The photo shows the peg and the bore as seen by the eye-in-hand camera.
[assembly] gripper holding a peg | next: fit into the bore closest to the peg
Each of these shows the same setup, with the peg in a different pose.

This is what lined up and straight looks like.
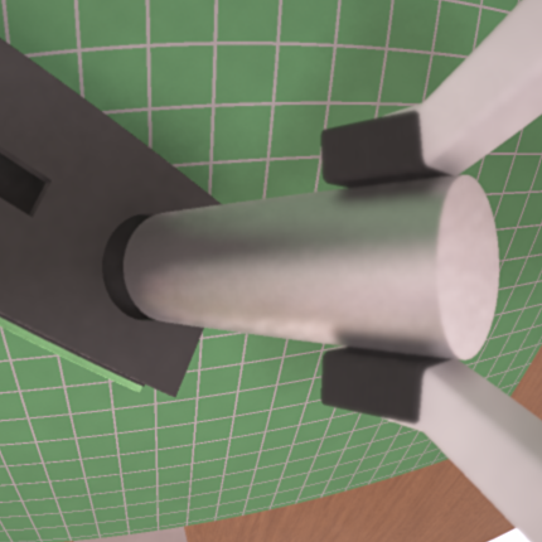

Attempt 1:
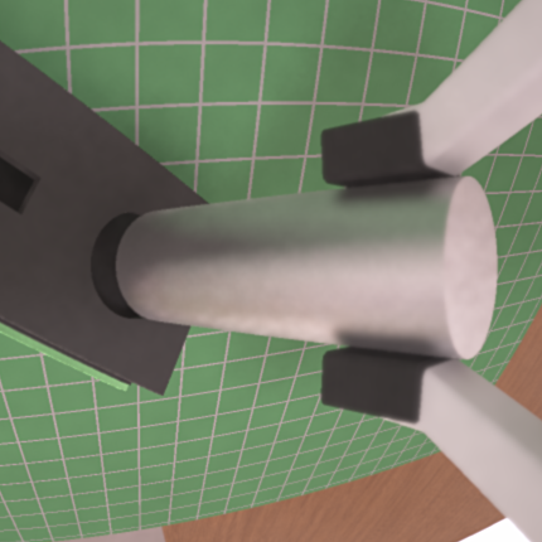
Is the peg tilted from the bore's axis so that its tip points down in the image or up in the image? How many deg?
0°
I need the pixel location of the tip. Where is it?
[162, 265]
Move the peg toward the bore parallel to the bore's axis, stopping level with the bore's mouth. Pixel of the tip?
[136, 265]

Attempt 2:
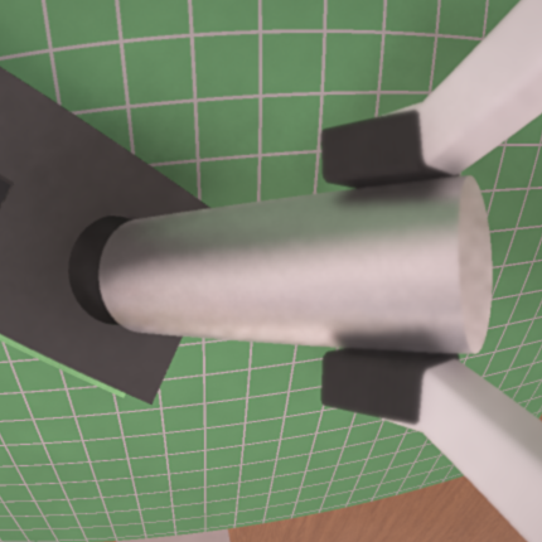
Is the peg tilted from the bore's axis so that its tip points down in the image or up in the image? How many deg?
2° down
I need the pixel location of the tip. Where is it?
[144, 275]
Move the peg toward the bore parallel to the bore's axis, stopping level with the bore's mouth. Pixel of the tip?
[126, 275]

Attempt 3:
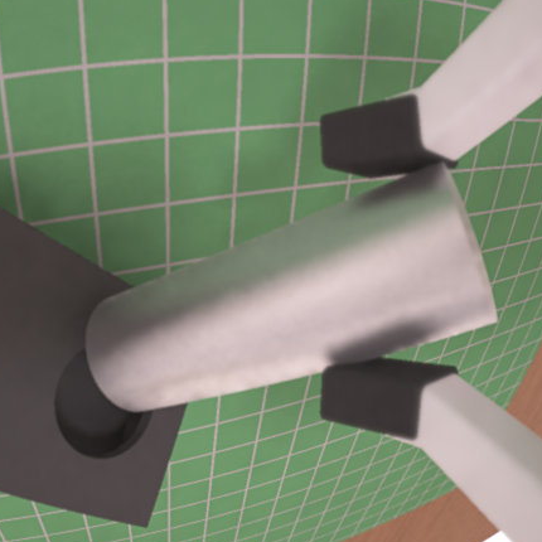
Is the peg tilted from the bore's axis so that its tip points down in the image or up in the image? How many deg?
16° down
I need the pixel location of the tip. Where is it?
[131, 352]
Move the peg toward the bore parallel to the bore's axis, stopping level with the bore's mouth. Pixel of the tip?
[114, 351]

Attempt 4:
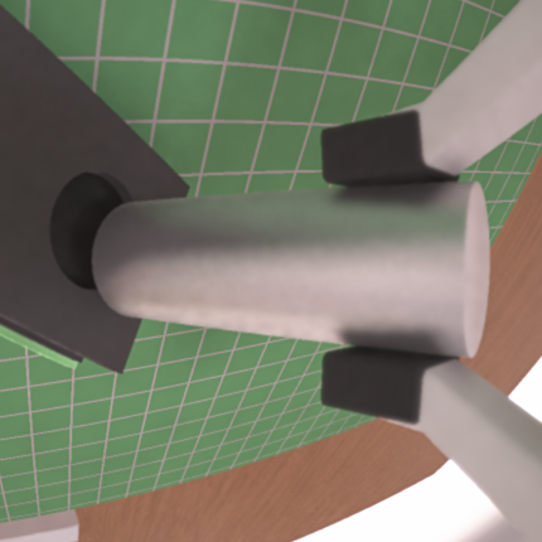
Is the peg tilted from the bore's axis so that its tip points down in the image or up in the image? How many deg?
1° down
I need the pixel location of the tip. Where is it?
[137, 259]
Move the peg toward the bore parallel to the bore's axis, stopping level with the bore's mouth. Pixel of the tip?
[116, 258]

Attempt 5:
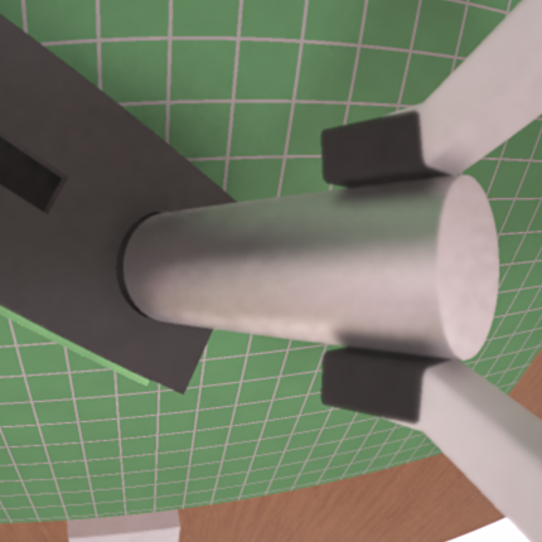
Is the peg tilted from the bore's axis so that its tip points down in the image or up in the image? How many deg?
4° down
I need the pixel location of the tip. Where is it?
[170, 267]
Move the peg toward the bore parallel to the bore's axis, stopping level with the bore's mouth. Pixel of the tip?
[155, 265]
